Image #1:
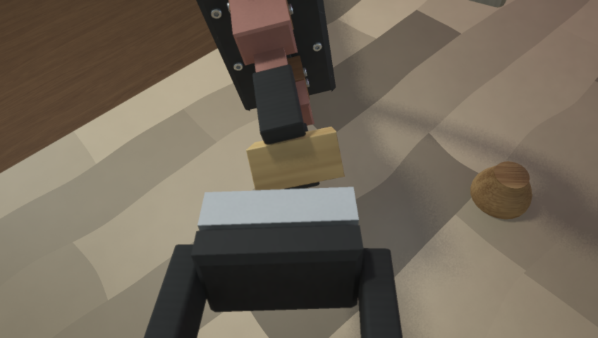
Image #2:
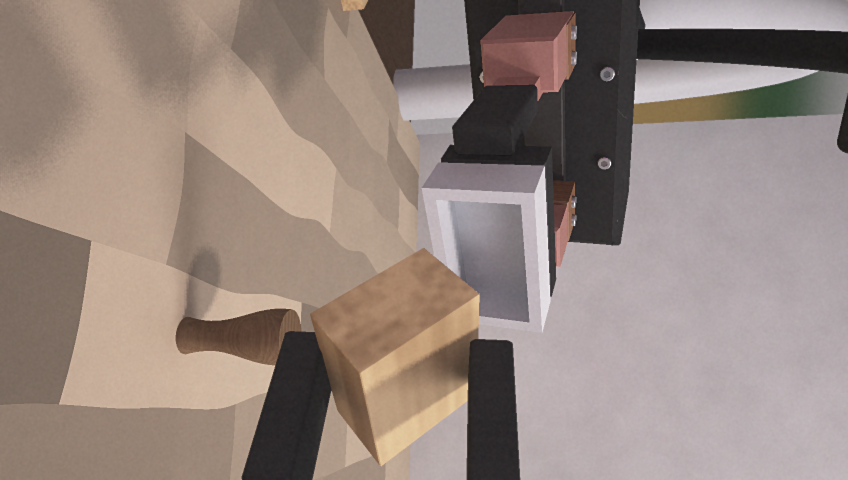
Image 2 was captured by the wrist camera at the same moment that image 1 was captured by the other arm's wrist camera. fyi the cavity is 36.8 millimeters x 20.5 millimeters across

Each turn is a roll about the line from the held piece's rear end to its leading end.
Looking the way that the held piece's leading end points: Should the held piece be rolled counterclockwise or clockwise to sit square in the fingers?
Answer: clockwise

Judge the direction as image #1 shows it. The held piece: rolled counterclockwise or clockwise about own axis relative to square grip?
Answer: clockwise

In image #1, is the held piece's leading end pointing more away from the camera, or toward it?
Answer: toward
